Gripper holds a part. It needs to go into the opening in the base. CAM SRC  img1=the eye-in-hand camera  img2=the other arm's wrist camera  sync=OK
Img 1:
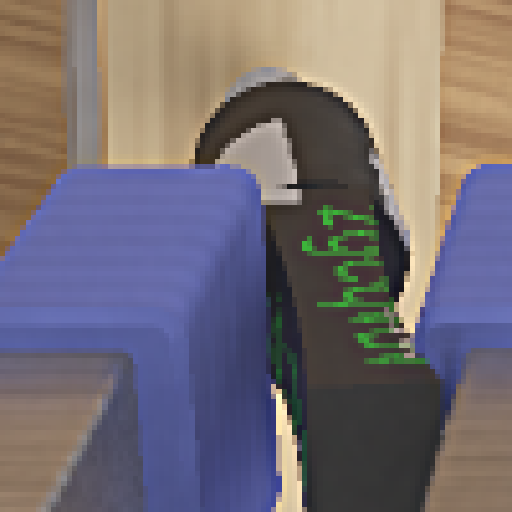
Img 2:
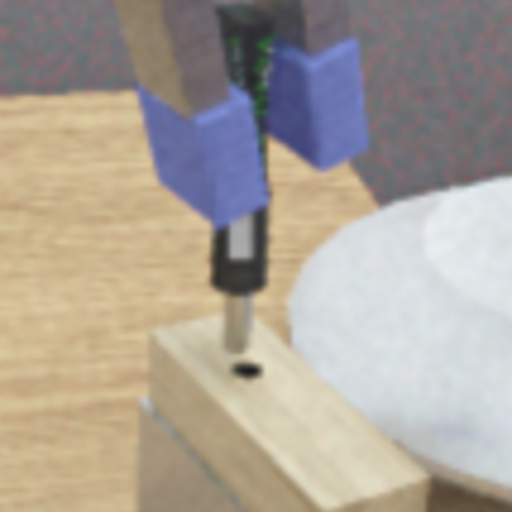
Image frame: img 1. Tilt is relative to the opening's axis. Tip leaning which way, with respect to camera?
Away from the camera.
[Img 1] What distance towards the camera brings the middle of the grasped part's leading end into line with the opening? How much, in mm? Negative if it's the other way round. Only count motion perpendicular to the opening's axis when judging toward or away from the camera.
-3
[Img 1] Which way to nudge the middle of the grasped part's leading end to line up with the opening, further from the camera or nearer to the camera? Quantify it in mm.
Further, 3 mm
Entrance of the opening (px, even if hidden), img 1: [265, 150]
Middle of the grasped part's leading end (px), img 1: [267, 106]
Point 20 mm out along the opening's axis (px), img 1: [305, 288]
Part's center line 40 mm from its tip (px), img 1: [349, 393]
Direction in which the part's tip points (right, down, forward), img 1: [-0.27, -0.25, 0.93]
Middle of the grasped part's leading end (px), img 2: [236, 346]
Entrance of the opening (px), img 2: [247, 370]
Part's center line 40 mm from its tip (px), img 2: [244, 78]
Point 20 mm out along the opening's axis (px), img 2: [255, 246]
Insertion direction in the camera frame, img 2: [-0.07, 0.77, 0.64]
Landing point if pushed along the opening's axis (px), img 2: [236, 360]
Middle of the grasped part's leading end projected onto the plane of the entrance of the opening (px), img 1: [263, 93]
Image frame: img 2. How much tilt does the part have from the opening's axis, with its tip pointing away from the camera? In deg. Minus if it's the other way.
-1
